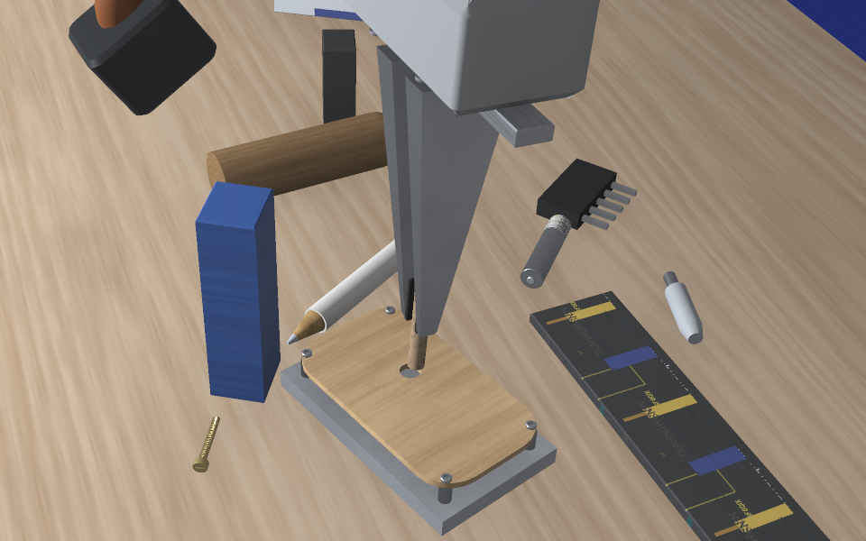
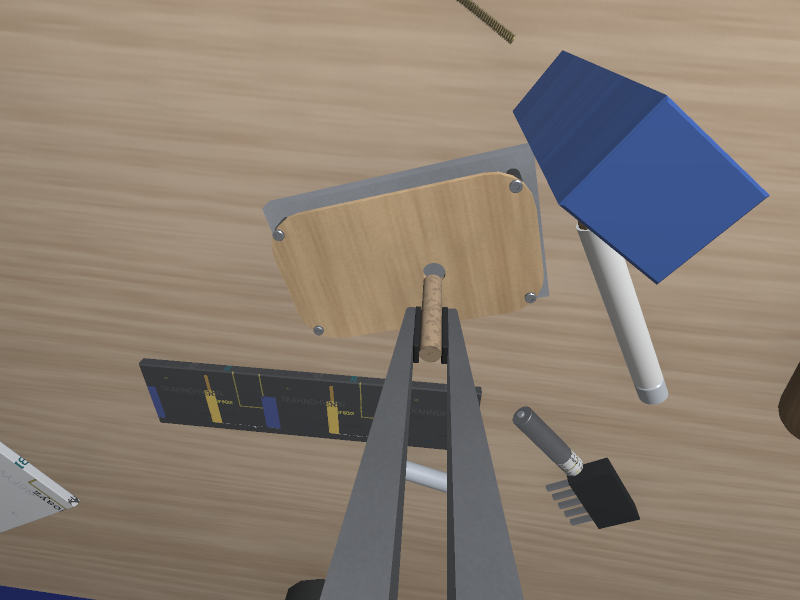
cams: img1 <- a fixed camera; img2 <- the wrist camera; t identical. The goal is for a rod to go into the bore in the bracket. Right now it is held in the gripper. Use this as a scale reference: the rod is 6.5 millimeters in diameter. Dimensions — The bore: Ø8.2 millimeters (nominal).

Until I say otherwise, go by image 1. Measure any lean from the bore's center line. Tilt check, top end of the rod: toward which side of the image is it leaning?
Right

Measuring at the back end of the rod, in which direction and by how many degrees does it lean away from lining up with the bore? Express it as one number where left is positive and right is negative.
-2.4°

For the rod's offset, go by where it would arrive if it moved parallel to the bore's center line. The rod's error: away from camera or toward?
Away from the camera.

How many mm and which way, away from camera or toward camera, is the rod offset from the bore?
0.8 mm away from the camera.

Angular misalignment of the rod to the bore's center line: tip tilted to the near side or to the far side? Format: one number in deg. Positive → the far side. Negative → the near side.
-3.5

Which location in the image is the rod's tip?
(416, 364)

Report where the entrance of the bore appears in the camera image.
(410, 370)

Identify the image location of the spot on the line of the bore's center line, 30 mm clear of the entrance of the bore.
(412, 311)

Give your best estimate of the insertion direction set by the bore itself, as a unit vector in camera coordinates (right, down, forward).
[-0.04, 0.78, 0.63]

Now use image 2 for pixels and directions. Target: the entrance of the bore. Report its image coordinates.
(434, 273)

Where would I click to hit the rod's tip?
(432, 282)

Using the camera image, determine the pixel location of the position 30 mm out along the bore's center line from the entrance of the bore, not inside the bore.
(429, 320)

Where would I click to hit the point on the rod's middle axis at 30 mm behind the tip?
(430, 337)

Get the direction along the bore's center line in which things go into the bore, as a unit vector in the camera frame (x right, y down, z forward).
[0.10, -0.53, 0.84]

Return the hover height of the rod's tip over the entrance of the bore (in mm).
2.5 mm

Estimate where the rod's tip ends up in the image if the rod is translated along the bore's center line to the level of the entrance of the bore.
(432, 278)

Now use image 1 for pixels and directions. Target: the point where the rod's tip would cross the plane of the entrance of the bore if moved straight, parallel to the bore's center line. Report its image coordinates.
(415, 369)

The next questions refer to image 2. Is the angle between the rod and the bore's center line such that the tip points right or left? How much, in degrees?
left, 2.2°

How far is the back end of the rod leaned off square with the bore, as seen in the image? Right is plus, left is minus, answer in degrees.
2.2°
